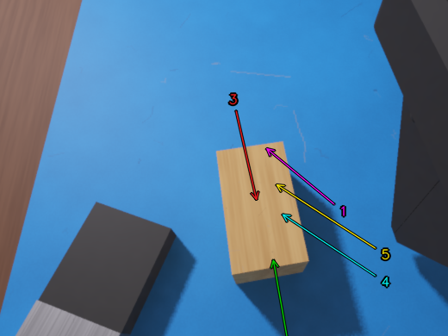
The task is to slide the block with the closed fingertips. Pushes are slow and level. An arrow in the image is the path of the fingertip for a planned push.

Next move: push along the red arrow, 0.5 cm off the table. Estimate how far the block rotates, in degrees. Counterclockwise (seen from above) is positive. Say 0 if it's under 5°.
0
